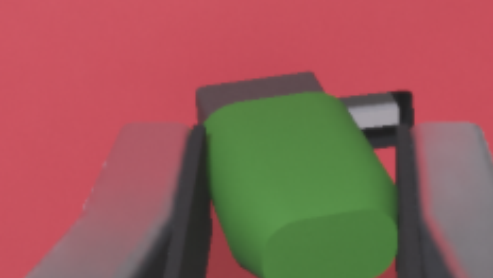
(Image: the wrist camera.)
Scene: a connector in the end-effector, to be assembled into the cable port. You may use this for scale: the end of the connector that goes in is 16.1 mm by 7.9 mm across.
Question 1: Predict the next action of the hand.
Tilt the connector's back end 5.5° left and 3.7° to the near side, pivoting on its leading end. Move the connector 11.5 mm right and 8.7 mm to the far side. Then guide it straight in.
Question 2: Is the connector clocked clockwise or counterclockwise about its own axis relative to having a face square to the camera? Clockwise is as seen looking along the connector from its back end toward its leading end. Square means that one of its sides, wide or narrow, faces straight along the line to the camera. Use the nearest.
Clockwise
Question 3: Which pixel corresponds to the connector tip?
(256, 104)
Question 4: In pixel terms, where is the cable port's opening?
(353, 124)
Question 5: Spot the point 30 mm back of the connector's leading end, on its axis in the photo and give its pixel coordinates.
(317, 224)
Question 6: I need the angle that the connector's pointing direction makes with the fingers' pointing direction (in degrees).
16.6°
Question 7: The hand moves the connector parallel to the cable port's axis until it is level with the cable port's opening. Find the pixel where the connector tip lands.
(254, 97)
